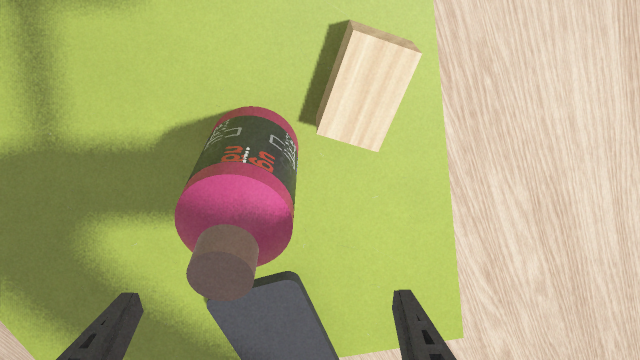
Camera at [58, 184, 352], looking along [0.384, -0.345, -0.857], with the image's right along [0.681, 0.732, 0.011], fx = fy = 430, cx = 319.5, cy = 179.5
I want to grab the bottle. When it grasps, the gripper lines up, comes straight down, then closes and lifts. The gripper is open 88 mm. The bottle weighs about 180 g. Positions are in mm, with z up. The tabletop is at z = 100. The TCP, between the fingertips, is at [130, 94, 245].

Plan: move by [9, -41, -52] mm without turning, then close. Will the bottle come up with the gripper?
No.
